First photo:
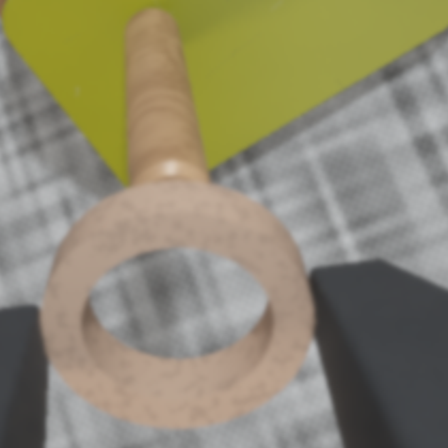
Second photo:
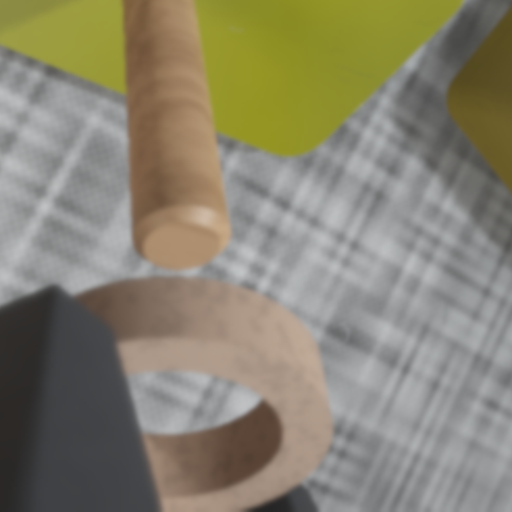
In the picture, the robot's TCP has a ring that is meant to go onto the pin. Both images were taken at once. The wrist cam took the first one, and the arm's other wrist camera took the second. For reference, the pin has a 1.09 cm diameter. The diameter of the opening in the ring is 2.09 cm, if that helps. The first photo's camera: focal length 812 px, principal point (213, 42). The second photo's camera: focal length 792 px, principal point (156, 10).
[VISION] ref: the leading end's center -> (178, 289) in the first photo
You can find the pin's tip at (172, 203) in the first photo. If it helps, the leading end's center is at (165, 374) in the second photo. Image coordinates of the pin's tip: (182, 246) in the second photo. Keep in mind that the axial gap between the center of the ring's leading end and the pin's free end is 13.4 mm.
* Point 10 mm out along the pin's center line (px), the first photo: (177, 249)
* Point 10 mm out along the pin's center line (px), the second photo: (190, 332)
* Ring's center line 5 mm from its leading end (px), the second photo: (166, 426)
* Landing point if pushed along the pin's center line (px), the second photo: (157, 254)
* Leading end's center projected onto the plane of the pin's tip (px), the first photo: (171, 222)
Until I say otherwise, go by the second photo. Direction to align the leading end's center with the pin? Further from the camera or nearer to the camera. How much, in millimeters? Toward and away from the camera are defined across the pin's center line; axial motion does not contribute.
1 mm nearer
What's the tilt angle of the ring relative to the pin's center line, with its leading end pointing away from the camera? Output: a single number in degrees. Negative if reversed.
+5
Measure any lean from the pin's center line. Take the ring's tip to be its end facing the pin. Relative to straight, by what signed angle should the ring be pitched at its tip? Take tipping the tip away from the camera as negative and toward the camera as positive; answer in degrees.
+5°
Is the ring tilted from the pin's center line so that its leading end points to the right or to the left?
Right
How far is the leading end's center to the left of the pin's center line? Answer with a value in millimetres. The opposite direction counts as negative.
+3
